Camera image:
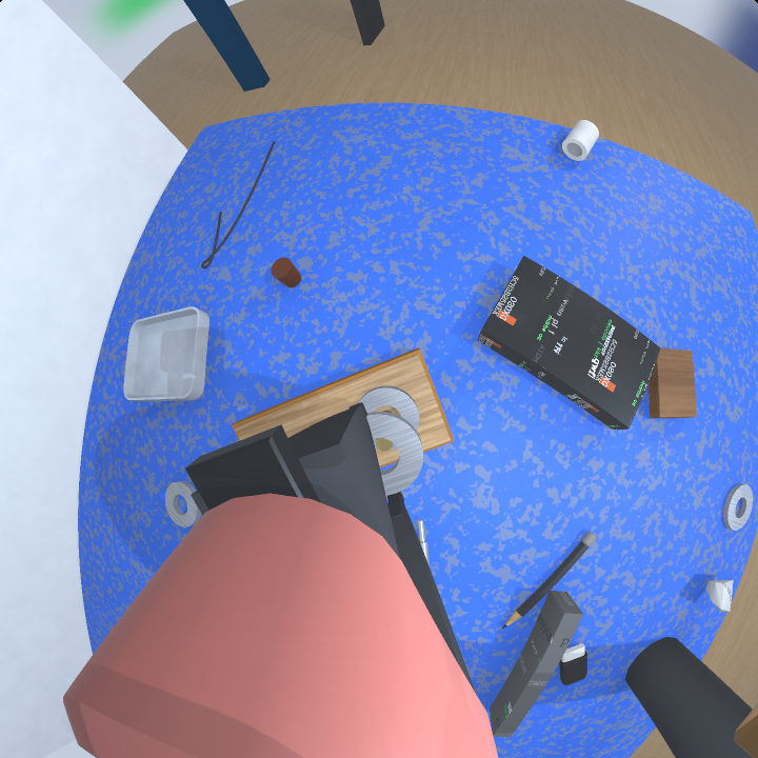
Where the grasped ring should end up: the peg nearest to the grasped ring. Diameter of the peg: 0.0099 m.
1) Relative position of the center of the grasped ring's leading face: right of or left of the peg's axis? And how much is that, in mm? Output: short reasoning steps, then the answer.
Leading end at (380, 452), peg at (384, 443)
Gap along the axis ≈ 11.0 mm
Pushed straight on, it lands at (381, 444)
Its miss has a component of 2.8 px left
Scale that way ≈ 1.71 px/mm
Offset = 2.8 / 1.71 = 1.6 mm
Answer: 1.6 mm left
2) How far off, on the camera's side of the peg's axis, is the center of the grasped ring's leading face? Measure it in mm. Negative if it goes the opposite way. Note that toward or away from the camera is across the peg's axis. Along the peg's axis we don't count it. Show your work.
Leading end at (380, 452), peg at (384, 443)
Gap along the axis ≈ 11.0 mm
Pushed straight on, it lands at (381, 444)
Its miss has a component of 1.7 px farther from the camera
Scale that way ≈ 1.57 px/mm
Offset = 1.7 / 1.57 = 1.1 mm
Answer: -1.1
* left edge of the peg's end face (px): (375, 442)
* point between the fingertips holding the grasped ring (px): (377, 455)
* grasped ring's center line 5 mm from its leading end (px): (379, 455)
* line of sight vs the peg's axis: 22°
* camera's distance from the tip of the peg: 19.6 cm
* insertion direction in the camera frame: [0.05, -0.20, 0.98]
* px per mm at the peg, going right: 1.7
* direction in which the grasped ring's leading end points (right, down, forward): [0.08, -0.12, 0.99]
